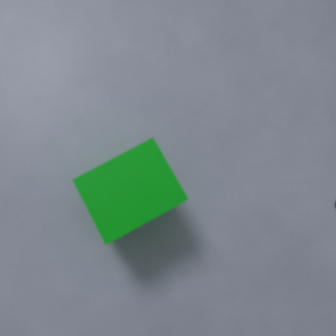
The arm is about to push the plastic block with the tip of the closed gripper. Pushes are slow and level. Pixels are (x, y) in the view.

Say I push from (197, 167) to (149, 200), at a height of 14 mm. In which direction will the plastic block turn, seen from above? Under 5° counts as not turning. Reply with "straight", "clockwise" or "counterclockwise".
clockwise
